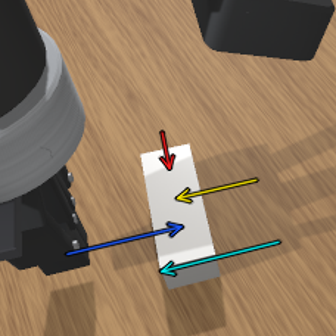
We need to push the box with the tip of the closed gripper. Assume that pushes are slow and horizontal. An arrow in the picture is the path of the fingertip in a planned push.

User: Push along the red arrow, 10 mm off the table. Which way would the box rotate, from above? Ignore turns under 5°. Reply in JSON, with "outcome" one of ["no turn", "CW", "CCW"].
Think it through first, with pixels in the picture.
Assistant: The push goes from (162, 132) to (169, 168).
In the picture, it goes mostly down.
The center of mass is at (179, 213).
The push's line passes through the center of mass.
Pushing down, through the center of mass, slides it with almost no turn.
Answer: {"outcome": "no turn"}
